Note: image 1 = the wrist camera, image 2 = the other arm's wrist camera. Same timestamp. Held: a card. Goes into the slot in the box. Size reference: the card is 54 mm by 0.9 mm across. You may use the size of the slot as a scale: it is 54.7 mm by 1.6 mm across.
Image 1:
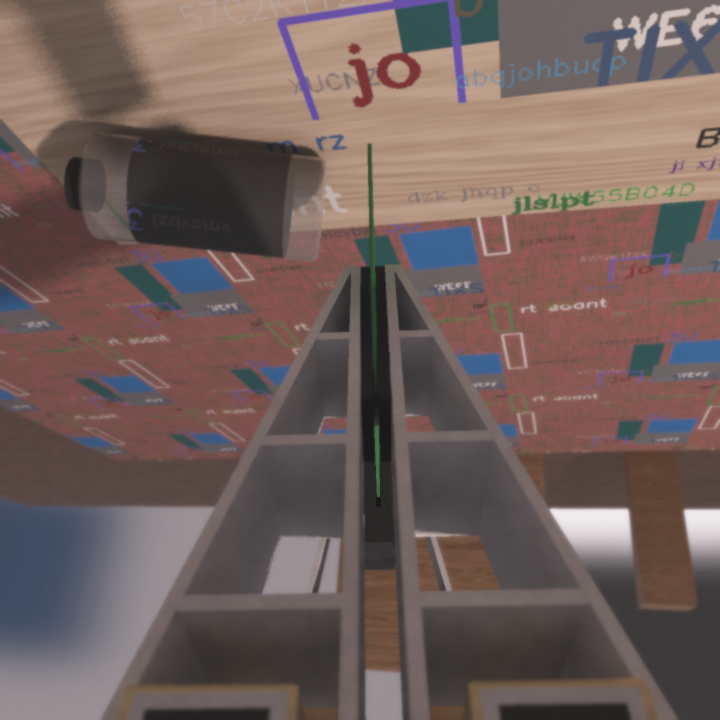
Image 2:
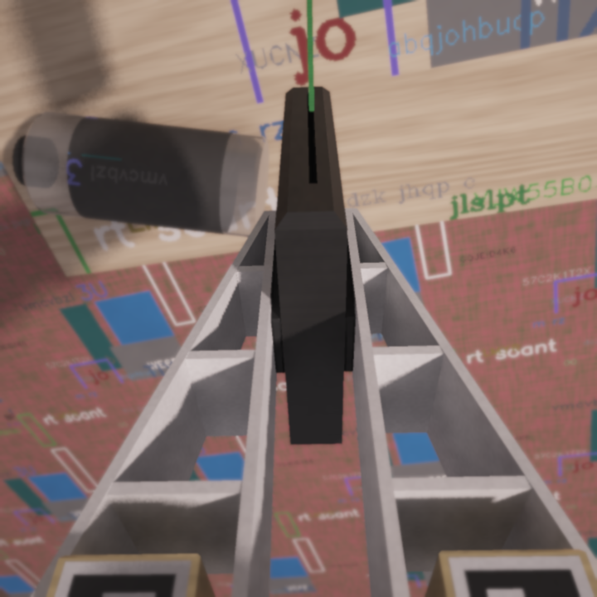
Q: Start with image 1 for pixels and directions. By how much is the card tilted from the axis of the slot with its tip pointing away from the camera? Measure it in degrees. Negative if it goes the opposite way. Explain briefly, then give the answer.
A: Tip at (376, 409)
50 mm back along its center line: (374, 340)
If it were straight, that would be at (374, 340)
The difference has a component of 0.0 px further from the camera
At about 3.85 px/mm, that's 0.0 / 3.85 = 0.0 mm
Its rear end leans asin(0.0 / 50) = 0° that way
Answer: 0
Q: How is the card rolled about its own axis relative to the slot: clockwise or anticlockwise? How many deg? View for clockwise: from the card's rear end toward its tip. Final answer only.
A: 0 degrees
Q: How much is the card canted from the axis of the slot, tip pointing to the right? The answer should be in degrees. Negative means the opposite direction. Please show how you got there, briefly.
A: Tip at (376, 409)
50 mm back along its center line: (374, 340)
If it were straight, that would be at (374, 340)
The difference has a component of 0.0 px to the right
At about 4.24 px/mm, that's 0.0 / 4.24 = 0.0 mm
Its rear end leans asin(0.0 / 50) = 0° that way
Answer: 0
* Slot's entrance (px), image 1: (376, 422)
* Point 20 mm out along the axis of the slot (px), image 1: (376, 401)
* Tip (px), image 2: (310, 67)
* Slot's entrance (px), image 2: (311, 129)
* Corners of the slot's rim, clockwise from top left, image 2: (307, 92), (313, 92), (317, 181), (309, 181)
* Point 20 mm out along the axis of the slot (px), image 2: (309, 33)
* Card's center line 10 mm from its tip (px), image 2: (308, 15)
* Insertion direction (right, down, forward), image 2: [0.04, 0.78, 0.62]
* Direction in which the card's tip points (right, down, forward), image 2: [0.04, 0.78, 0.62]
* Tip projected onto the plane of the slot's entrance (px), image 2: (311, 129)
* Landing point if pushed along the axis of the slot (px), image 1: (376, 422)
